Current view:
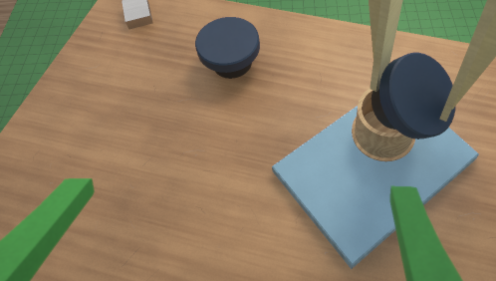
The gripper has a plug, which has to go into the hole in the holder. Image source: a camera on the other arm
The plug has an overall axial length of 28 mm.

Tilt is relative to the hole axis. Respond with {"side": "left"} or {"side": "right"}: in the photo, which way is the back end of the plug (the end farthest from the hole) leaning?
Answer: {"side": "right"}
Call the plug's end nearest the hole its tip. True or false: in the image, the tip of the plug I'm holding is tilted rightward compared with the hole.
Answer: False
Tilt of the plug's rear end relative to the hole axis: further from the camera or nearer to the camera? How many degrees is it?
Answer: nearer, 10°
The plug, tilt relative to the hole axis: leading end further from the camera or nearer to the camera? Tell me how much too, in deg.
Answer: further, 10°
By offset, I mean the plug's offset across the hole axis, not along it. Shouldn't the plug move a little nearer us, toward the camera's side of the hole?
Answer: No
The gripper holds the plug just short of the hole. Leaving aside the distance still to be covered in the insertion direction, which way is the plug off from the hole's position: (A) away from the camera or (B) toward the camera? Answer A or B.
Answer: B
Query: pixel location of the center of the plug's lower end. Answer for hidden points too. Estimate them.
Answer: (392,103)
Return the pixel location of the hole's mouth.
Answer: (388,109)
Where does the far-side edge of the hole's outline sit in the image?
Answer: (393,88)
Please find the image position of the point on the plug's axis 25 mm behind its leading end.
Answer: (421,94)
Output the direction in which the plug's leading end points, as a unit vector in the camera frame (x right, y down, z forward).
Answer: [-0.48, 0.25, 0.84]
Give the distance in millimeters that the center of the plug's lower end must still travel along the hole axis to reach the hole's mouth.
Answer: 18.1 mm
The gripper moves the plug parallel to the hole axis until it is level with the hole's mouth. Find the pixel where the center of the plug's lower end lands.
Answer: (388,119)
